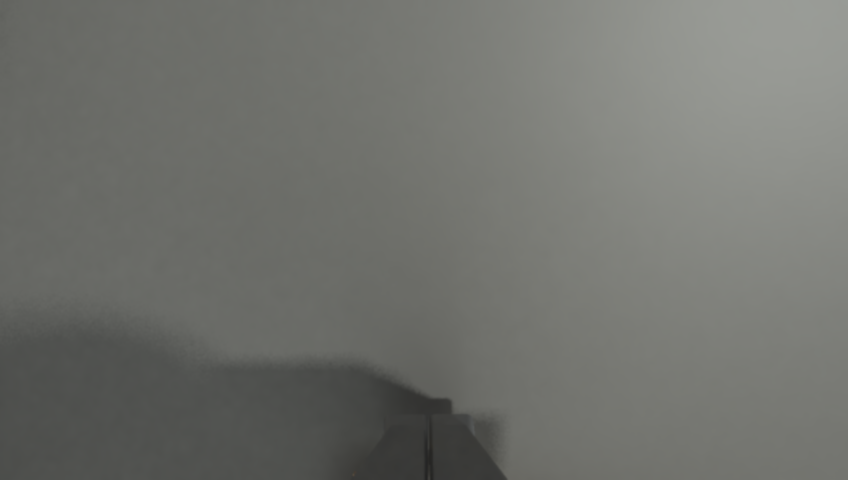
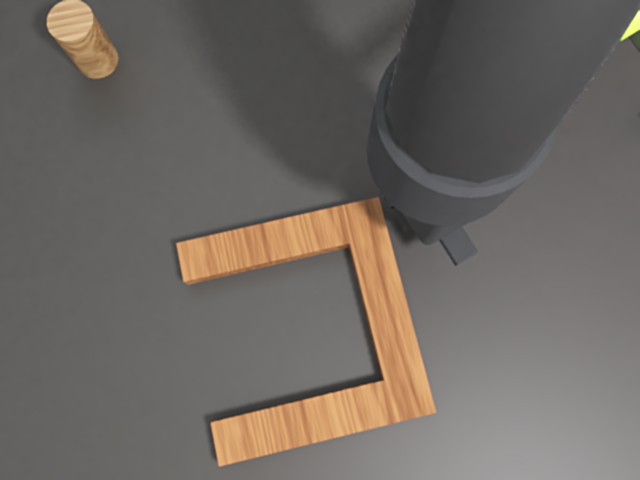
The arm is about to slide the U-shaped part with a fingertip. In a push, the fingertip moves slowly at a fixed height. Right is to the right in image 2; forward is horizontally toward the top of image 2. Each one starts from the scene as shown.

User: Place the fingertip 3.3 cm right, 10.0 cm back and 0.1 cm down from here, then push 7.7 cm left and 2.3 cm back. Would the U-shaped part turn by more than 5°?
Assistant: Yes

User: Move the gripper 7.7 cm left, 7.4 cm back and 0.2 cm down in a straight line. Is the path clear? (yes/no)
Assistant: no

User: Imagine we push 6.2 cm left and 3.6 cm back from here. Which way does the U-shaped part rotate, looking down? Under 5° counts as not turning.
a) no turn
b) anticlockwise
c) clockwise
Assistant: b

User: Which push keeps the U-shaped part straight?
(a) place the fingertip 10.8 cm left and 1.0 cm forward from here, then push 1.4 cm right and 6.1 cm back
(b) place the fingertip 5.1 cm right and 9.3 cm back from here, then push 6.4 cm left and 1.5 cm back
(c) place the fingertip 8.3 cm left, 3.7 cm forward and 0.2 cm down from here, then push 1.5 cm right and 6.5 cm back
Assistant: (c)

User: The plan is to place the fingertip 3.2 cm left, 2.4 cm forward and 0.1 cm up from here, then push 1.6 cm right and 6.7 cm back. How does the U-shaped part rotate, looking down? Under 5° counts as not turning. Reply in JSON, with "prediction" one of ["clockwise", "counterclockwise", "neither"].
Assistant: {"prediction": "clockwise"}

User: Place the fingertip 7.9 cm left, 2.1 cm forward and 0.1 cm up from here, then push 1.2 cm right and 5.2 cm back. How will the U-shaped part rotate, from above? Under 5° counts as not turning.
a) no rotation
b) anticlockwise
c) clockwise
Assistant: a

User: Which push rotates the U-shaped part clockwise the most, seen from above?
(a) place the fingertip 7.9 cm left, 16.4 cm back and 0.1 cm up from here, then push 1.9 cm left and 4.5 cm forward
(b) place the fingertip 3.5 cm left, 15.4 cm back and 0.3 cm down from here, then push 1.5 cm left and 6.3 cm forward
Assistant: (a)

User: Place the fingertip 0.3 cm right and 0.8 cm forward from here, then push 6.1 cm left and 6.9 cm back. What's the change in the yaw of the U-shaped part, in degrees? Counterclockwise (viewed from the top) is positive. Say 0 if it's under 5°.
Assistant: 18

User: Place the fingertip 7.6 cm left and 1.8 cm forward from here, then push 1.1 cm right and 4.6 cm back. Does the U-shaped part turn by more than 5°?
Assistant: No.

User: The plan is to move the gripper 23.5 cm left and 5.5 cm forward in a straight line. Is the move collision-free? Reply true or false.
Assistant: false

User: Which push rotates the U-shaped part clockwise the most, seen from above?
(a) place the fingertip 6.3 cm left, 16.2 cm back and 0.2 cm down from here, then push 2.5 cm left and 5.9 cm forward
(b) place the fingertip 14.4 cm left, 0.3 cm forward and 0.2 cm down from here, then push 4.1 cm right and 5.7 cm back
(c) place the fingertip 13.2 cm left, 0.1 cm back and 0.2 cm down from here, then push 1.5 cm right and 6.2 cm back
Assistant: (a)
